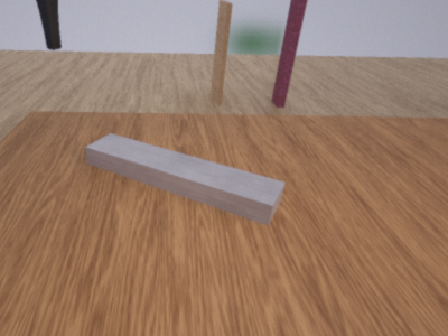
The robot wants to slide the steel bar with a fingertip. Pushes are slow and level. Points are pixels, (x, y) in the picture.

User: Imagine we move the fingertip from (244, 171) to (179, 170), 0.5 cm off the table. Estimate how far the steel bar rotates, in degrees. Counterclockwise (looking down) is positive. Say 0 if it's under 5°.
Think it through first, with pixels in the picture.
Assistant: In the picture, it goes mostly left.
The center of mass is at (176, 172).
The push's line passes through the center of mass.
Pushing left, through the center of mass, slides it with almost no turn.
Answer: 0
